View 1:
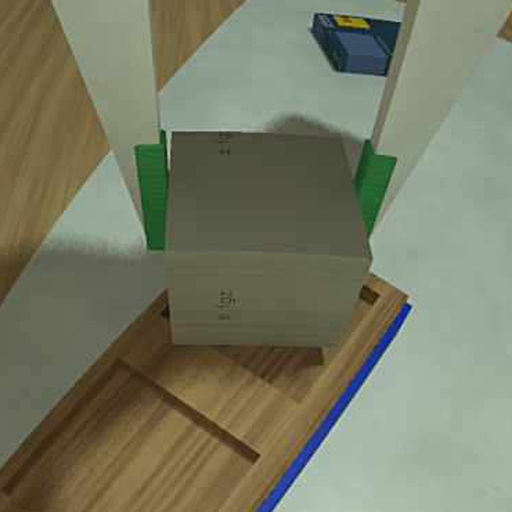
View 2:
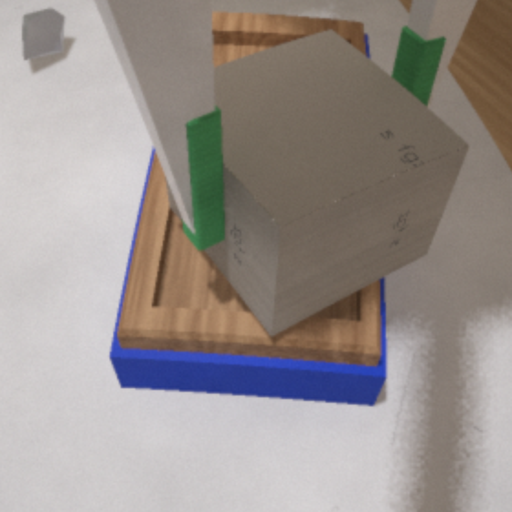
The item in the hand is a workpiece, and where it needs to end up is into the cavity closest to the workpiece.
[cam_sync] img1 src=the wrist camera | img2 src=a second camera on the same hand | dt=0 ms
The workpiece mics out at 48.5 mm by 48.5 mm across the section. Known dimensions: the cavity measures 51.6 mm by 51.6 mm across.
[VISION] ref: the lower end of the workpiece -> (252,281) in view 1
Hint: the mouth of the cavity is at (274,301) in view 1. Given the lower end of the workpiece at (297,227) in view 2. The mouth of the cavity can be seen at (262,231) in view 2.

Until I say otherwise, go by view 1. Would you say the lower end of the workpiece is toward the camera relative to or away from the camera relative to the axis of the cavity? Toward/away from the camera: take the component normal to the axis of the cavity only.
Away
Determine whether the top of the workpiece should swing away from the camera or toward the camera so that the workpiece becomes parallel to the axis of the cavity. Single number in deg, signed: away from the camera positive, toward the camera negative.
0
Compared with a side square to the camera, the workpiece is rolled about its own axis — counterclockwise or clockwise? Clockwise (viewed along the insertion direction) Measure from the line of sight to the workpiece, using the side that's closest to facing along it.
Counterclockwise
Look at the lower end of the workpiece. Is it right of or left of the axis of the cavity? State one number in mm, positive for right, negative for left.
-7.8
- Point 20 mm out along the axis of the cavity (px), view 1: (282,260)
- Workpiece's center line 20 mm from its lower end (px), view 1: (257,238)
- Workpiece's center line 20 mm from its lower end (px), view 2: (303,174)
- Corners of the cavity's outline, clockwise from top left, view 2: (178,160), (357,172), (360,321), (151,306)
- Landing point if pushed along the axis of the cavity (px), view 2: (296,235)
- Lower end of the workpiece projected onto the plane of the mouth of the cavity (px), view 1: (251,287)
